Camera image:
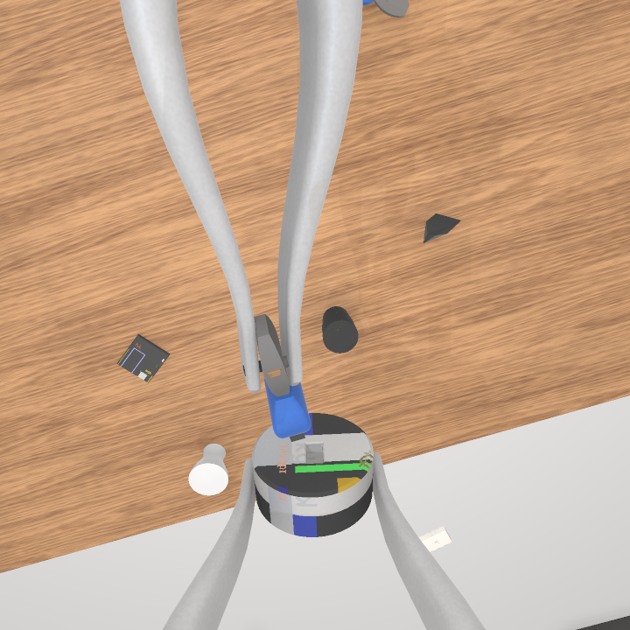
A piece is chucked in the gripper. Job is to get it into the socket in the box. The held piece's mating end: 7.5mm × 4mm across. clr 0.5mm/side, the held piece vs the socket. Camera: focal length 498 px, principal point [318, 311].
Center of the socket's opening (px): [314, 452]
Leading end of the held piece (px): [296, 429]
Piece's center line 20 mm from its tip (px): [281, 385]
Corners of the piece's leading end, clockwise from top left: [286, 420], [300, 416], [305, 438], [291, 442]
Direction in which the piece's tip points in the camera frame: [0.15, 0.72, 0.68]
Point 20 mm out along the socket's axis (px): [312, 396]
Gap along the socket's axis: 12.5 mm
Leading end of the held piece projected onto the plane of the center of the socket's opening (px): [298, 463]

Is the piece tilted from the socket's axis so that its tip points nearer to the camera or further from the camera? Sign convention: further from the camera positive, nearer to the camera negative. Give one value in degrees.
17

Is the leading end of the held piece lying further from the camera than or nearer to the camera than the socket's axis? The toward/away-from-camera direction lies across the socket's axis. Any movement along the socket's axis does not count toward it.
Nearer

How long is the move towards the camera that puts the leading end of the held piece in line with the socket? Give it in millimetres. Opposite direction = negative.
-4.4

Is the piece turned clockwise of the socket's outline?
No.

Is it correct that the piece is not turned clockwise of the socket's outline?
Yes

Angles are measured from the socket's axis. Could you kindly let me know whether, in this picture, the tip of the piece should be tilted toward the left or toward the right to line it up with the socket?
The tip should be tilted toward the left.
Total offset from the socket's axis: 6.7 mm
